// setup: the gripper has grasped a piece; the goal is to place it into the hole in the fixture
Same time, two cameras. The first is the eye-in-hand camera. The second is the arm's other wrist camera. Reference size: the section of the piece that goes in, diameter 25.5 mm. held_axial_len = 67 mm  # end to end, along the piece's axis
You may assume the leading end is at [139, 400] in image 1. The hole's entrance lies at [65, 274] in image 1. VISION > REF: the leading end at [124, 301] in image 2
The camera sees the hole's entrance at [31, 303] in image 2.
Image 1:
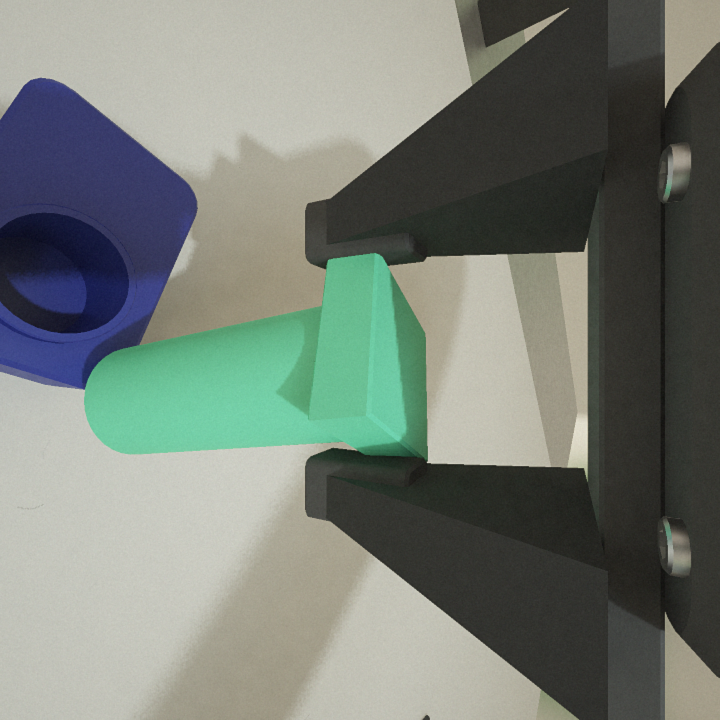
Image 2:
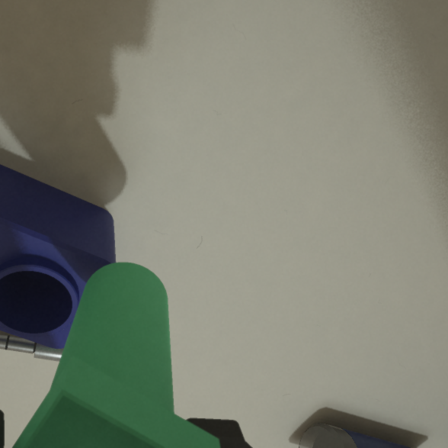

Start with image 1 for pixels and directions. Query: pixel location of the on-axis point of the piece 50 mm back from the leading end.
[321, 375]
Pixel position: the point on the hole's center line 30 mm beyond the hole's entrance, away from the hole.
[121, 253]
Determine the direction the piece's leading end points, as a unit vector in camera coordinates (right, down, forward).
[-0.91, 0.14, 0.39]
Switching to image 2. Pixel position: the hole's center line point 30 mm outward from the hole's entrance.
[16, 378]
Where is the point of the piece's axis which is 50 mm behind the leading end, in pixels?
[108, 421]
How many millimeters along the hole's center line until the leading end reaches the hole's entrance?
9.9 mm
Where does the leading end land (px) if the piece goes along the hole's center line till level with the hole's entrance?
[123, 280]
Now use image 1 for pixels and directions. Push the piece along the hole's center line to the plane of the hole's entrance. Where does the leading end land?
[121, 397]
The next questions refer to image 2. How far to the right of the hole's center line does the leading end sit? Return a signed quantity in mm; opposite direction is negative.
+29.3
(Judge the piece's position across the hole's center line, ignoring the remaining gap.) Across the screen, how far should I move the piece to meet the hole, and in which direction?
29.3 mm to the left
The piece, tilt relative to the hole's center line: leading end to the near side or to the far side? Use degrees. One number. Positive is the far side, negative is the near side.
+14
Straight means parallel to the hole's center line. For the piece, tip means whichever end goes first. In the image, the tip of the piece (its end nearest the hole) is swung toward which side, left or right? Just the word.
right
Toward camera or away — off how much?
12.1 mm toward the camera.
